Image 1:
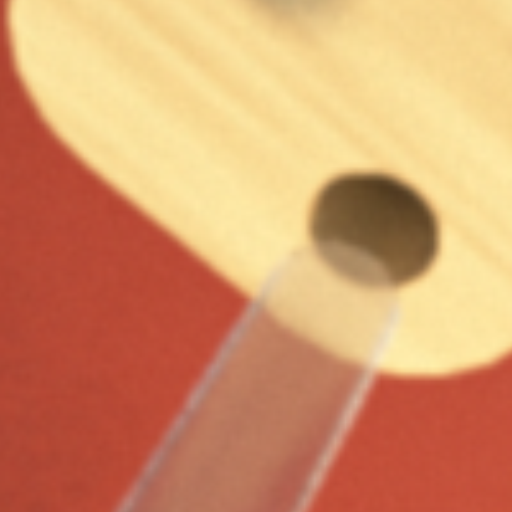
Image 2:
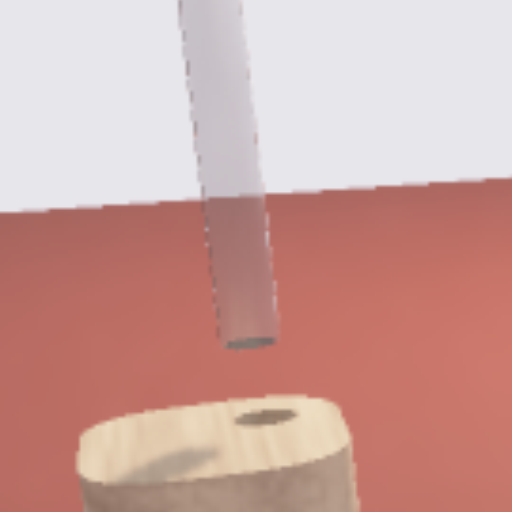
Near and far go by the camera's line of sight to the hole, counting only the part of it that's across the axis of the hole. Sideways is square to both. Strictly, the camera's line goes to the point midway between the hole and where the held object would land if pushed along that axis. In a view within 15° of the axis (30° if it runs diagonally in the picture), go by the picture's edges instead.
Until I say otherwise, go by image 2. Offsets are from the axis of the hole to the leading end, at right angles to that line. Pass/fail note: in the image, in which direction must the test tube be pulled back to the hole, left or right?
Right
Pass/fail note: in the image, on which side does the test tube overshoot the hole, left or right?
Left
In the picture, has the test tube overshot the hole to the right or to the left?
It has overshot to the left.
